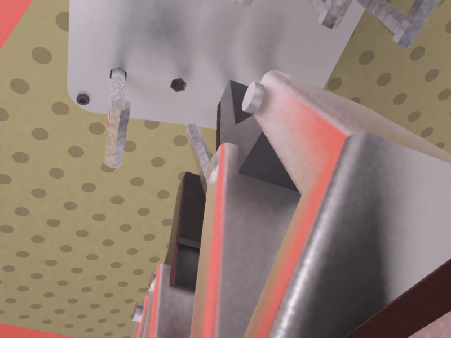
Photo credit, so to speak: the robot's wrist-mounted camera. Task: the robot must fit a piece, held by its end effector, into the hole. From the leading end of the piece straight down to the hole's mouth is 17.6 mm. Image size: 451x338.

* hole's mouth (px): [178, 85]
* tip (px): [192, 129]
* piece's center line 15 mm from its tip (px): [199, 148]
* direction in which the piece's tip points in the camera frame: [-0.21, -0.49, 0.84]
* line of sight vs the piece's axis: 25°
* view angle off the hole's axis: 32°
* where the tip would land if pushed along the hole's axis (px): [187, 100]

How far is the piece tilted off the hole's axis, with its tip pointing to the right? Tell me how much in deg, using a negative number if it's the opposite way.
-4

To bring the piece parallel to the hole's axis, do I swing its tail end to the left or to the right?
left

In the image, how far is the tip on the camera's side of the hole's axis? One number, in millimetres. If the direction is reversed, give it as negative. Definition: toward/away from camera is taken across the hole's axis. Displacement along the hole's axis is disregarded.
-7.1

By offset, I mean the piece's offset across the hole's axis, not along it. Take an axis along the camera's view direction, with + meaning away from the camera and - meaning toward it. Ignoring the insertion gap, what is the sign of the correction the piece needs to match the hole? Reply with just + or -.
-

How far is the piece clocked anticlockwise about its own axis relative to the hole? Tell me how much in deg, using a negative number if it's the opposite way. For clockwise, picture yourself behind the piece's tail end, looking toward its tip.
-6

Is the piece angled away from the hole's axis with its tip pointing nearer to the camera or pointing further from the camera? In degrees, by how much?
14° further

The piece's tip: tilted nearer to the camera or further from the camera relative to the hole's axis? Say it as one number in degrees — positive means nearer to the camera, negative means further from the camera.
-14
